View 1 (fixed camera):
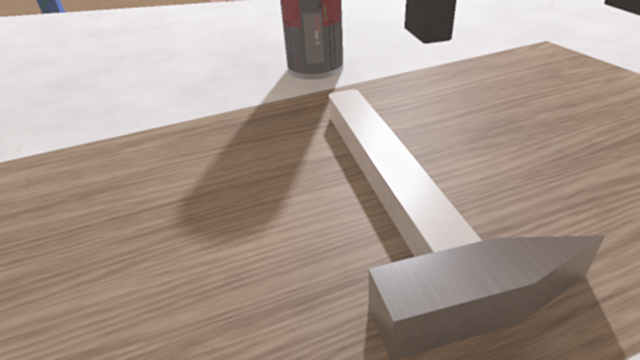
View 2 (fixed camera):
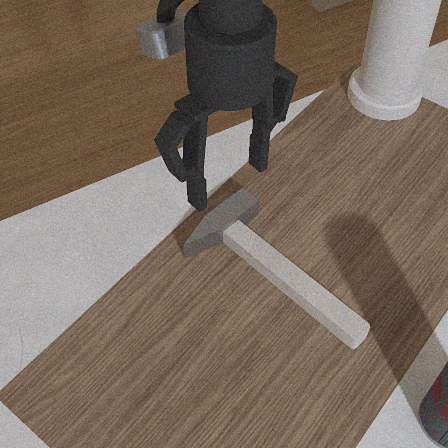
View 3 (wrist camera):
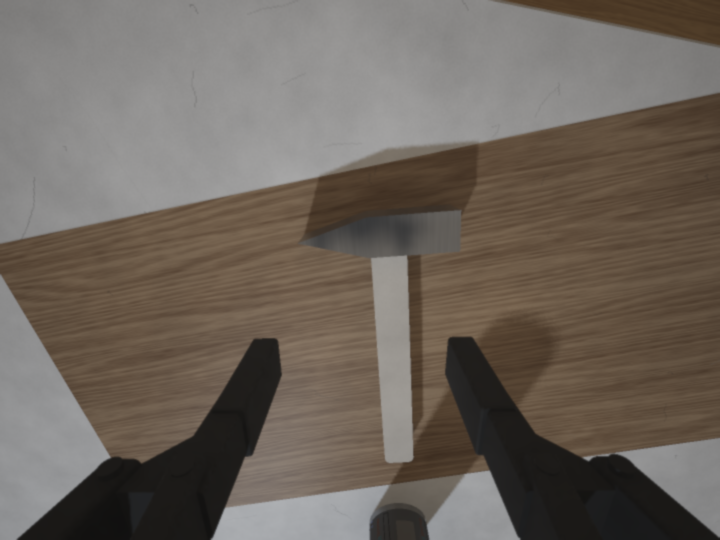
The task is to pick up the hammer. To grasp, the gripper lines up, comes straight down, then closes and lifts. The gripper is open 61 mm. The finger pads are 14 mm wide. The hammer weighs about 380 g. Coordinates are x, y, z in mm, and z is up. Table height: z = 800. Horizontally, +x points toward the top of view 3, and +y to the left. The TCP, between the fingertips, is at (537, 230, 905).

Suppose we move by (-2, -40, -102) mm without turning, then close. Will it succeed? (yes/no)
no

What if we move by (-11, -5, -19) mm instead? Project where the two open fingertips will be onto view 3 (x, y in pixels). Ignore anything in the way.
(304, 353) and (444, 352)

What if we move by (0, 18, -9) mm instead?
(240, 344) and (394, 342)

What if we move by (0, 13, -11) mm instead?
(256, 341) and (407, 340)
